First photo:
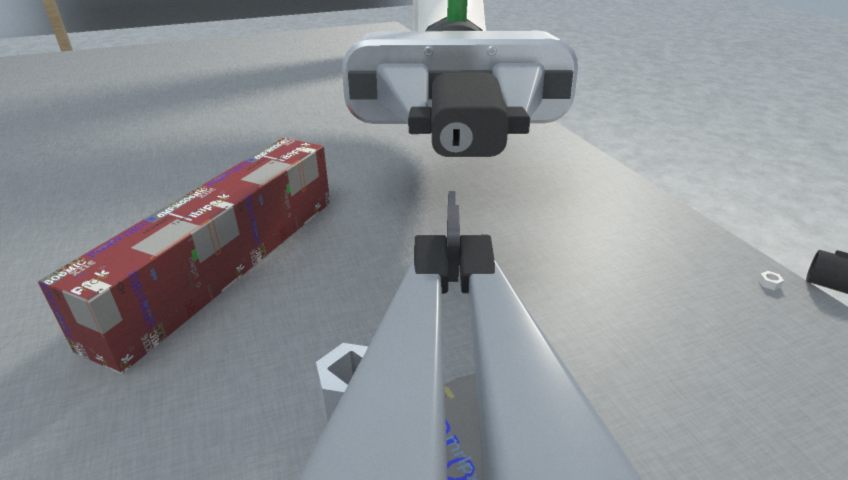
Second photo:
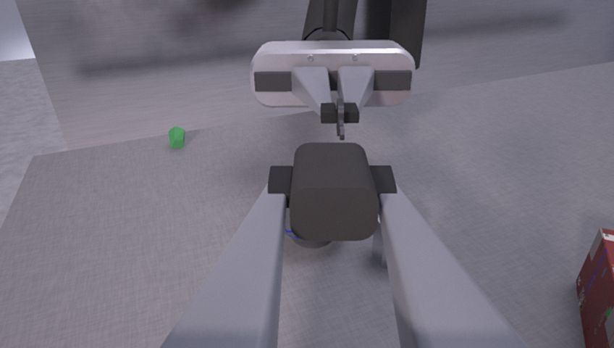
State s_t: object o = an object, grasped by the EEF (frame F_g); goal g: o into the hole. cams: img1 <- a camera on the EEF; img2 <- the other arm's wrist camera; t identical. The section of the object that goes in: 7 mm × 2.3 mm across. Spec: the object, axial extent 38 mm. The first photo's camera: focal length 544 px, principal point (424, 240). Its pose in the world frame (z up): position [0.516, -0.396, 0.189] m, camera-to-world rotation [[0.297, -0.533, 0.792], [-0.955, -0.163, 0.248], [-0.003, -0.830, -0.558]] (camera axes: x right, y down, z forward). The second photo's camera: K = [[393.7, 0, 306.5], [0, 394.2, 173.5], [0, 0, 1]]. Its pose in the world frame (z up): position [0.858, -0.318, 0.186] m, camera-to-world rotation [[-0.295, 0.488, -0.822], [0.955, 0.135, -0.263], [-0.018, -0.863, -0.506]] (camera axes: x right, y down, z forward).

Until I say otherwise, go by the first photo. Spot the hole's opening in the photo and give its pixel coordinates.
(456, 137)

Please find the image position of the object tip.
(451, 194)

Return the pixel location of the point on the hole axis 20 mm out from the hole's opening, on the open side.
(458, 161)

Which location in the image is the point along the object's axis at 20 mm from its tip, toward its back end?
(452, 227)

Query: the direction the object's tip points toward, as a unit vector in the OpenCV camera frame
[0.03, -0.58, 0.81]

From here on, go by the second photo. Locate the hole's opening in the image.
(342, 169)

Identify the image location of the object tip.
(342, 136)

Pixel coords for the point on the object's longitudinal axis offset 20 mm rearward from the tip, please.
(340, 122)

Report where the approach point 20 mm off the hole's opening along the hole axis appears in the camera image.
(339, 150)

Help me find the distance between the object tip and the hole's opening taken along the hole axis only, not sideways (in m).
0.040

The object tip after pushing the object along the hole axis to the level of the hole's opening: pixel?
(348, 172)

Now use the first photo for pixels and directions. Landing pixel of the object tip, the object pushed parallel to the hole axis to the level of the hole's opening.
(448, 141)

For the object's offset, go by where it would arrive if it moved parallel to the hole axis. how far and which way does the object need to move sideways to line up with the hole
3 mm right

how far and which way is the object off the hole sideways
3 mm left
